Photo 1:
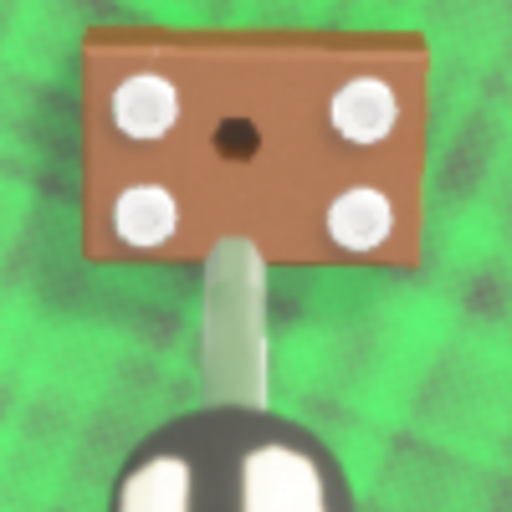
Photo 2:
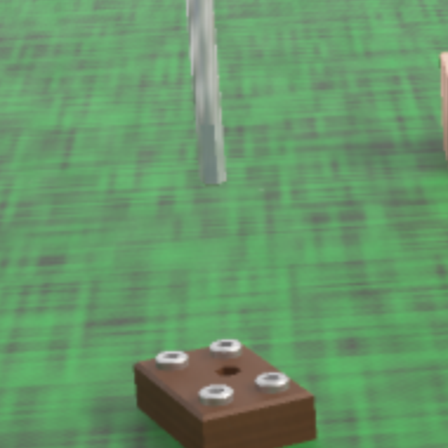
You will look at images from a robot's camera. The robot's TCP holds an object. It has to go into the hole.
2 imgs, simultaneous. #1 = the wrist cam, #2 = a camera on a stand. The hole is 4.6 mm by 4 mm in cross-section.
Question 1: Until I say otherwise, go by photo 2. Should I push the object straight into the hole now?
Yes. It's lined up and straight, so guide it straight in.
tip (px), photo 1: (233,260)
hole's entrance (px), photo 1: (236,140)
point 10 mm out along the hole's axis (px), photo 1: (235,173)
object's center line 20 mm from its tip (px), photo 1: (233,360)
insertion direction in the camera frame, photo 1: [0.00, -0.39, 0.92]
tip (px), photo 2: (213,182)
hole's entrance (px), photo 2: (228,371)
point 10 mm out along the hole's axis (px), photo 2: (223,313)
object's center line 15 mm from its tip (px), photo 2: (206,90)
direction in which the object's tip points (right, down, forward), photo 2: [0.04, 0.92, 0.38]
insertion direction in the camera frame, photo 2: [0.04, 0.92, 0.38]
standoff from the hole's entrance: 32 mm
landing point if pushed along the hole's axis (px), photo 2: (228,371)
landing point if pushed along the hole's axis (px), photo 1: (235,139)
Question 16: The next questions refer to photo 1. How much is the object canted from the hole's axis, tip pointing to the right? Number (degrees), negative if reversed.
-0.2
